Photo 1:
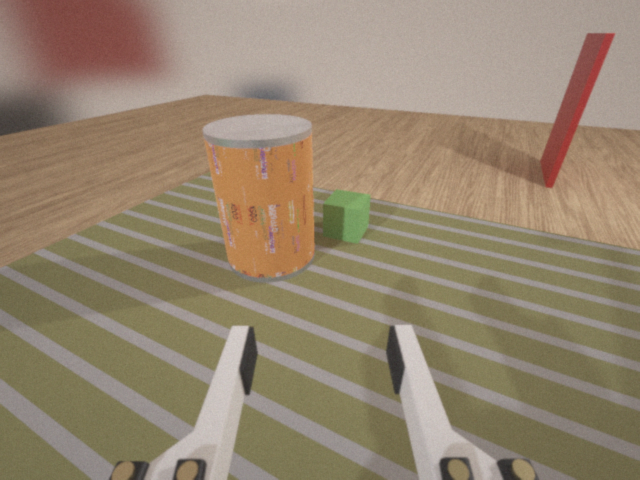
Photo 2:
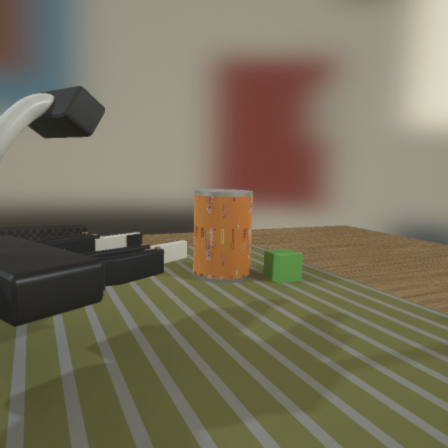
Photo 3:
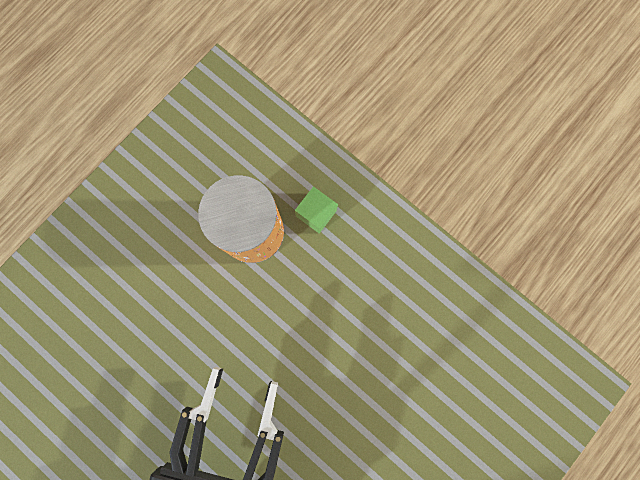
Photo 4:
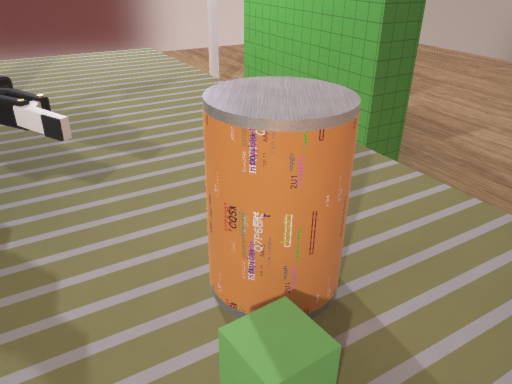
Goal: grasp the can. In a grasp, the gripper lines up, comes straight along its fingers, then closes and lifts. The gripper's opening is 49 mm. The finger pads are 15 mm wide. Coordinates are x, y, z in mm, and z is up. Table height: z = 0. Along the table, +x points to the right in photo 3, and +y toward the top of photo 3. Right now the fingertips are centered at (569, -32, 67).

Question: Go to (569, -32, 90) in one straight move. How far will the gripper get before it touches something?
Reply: All the way
